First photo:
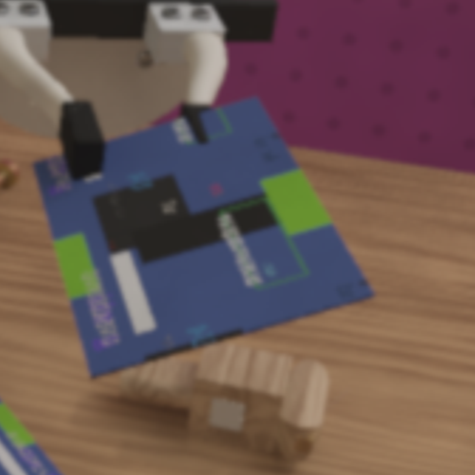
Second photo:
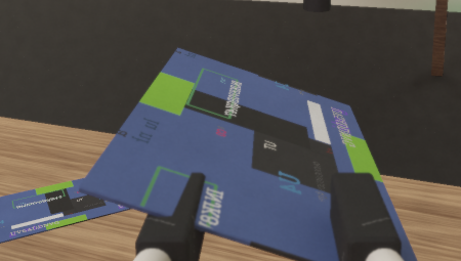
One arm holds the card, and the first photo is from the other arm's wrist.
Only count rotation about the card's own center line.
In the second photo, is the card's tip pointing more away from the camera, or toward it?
Away

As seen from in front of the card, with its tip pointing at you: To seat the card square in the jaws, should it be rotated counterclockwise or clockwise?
Clockwise

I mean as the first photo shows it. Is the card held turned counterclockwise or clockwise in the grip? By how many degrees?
Counterclockwise, 19°

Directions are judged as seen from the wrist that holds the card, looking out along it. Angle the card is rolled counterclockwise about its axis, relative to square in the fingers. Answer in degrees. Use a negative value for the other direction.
-19

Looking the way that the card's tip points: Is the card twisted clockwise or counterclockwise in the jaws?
Clockwise
